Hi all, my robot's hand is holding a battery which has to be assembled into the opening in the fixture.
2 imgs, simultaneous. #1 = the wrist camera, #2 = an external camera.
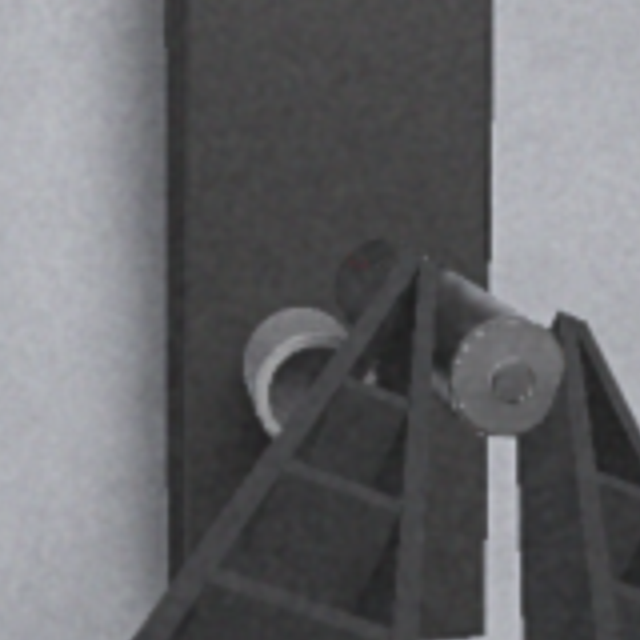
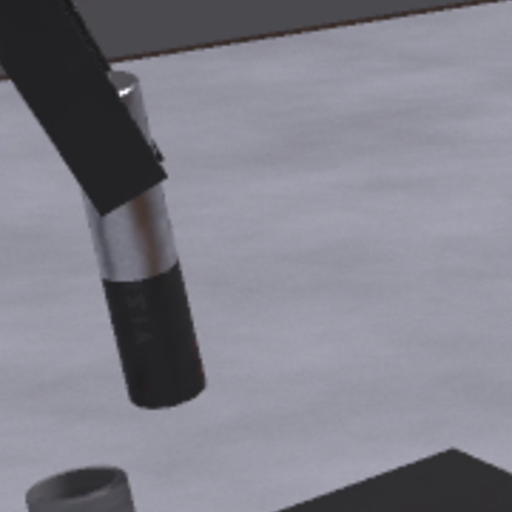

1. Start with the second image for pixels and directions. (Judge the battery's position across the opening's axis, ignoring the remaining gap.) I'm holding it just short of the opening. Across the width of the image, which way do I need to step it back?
To the left.

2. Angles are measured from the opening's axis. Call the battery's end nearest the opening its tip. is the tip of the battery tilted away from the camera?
yes
